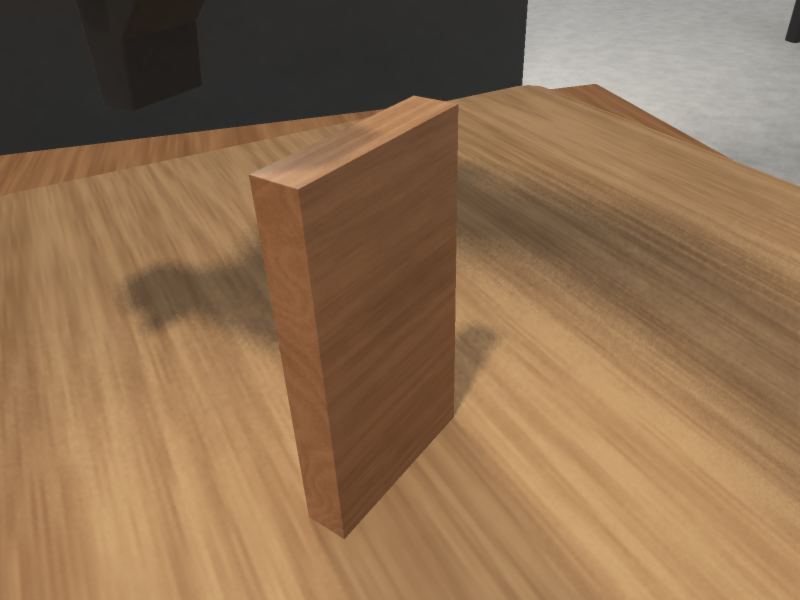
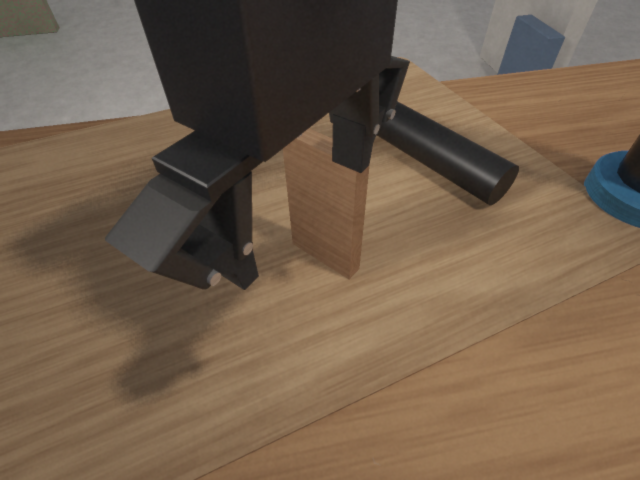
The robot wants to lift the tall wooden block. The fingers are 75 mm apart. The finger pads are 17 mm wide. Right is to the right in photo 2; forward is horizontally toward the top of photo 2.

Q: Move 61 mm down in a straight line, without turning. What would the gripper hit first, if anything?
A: The tall wooden block
